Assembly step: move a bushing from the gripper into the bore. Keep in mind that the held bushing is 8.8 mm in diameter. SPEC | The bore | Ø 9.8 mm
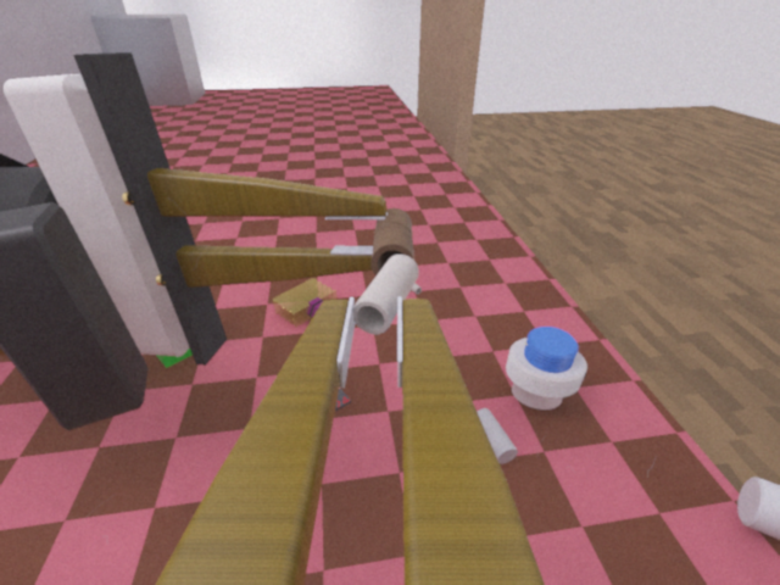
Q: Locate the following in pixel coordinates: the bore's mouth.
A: x=392, y=264

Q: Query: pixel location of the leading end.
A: x=402, y=270

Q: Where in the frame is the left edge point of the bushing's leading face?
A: x=386, y=267

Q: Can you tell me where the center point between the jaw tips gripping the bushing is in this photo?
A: x=376, y=309

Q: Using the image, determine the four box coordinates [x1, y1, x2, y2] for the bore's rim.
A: [377, 250, 407, 277]

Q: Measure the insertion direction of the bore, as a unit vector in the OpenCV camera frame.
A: [0.01, -0.53, 0.85]

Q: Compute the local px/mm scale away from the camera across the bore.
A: 2.8

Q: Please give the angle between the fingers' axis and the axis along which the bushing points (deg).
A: 17.7°

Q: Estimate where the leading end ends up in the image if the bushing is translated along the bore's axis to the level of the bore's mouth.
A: x=401, y=232

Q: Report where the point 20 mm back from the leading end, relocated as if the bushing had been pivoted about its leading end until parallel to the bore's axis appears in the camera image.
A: x=402, y=313

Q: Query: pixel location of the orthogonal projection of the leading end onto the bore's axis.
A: x=391, y=305

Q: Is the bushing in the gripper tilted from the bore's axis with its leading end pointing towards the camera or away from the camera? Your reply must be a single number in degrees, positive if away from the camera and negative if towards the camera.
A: -0.8

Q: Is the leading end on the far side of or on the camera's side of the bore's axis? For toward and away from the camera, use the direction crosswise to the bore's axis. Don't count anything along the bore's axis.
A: camera's side

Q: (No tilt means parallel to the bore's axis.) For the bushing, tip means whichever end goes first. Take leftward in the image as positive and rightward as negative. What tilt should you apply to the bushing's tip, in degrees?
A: 17.6°

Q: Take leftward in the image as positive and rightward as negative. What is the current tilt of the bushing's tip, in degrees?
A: -17.6°

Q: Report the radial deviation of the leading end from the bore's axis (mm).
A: 11 mm
